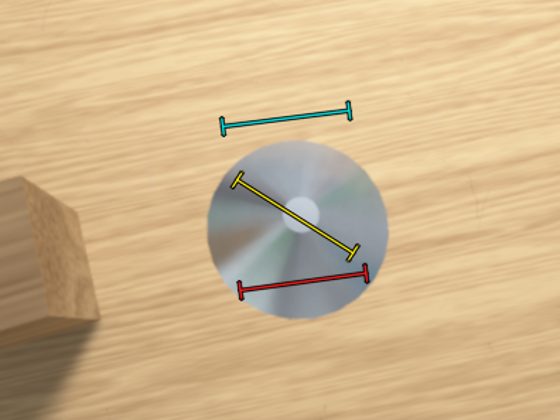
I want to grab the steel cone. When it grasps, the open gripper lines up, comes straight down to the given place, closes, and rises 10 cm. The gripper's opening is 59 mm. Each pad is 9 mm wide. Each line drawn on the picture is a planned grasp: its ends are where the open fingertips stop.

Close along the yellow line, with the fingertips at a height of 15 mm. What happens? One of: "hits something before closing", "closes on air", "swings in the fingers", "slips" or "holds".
slips
